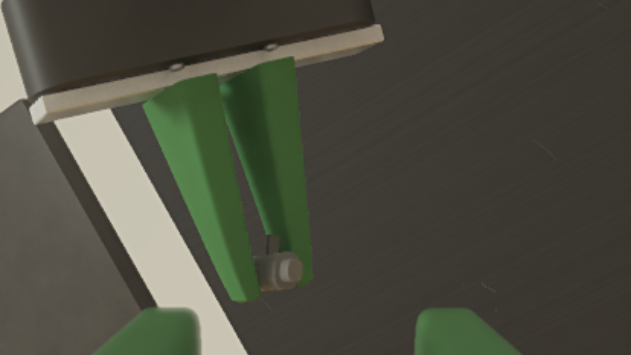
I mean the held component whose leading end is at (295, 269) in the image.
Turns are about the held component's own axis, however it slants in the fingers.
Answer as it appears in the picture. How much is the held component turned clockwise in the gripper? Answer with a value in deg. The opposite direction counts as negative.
21

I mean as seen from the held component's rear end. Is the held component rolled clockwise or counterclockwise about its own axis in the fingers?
counterclockwise
